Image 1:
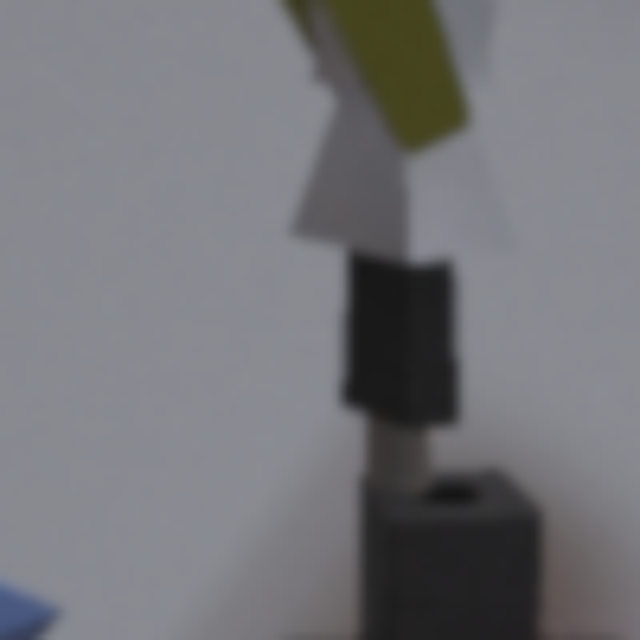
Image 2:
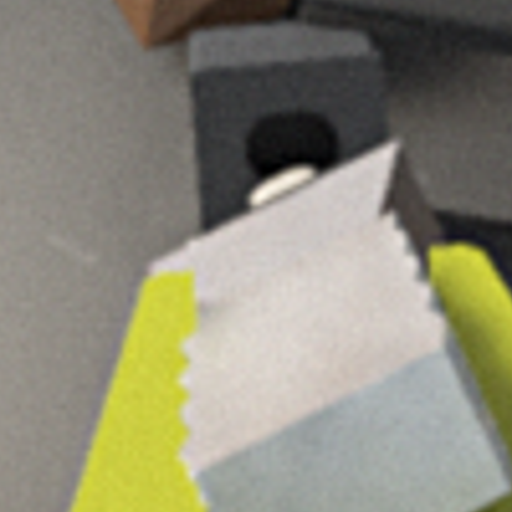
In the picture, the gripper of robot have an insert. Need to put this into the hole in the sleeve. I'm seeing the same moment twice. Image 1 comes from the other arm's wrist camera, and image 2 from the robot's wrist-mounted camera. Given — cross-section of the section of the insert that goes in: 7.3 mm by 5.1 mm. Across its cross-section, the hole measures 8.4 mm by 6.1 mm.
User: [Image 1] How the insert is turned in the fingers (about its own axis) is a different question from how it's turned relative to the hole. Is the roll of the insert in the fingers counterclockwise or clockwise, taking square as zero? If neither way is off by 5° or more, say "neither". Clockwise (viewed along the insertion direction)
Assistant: Counterclockwise

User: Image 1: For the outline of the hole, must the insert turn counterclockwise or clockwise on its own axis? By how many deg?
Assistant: 21° clockwise

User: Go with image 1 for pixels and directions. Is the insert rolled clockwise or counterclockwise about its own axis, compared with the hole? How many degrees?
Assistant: 21° counterclockwise

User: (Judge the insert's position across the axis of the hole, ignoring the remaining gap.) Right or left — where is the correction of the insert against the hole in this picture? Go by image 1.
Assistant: Right

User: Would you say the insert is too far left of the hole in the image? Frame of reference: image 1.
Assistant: Yes

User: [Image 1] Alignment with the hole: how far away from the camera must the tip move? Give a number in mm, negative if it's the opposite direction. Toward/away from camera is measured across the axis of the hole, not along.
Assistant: 0.4
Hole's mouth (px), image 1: [448, 493]
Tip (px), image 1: [399, 483]
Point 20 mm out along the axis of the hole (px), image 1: [450, 279]
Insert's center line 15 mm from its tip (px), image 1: [399, 323]
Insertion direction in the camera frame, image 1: [-0.01, 0.96, 0.30]
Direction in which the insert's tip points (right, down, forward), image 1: [-0.01, 0.96, 0.30]
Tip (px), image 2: [291, 205]
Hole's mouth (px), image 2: [292, 147]
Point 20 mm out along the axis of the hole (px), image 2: [305, 199]
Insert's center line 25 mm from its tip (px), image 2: [308, 283]
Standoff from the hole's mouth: 1.1 mm
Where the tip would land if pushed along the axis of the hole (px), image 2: [290, 202]
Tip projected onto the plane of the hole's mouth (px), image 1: [399, 494]
